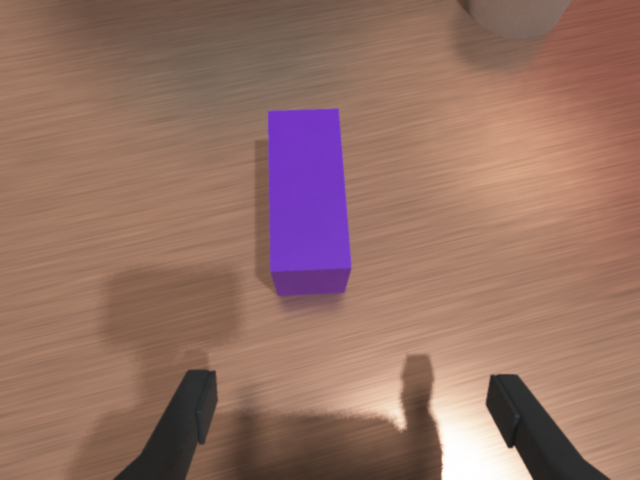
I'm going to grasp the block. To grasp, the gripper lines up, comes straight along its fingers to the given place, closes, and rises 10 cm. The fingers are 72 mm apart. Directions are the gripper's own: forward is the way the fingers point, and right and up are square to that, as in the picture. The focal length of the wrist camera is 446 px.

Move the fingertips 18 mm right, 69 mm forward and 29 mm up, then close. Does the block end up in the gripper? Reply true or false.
false

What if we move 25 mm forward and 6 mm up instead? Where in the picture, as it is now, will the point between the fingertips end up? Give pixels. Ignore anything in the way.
[347, 319]
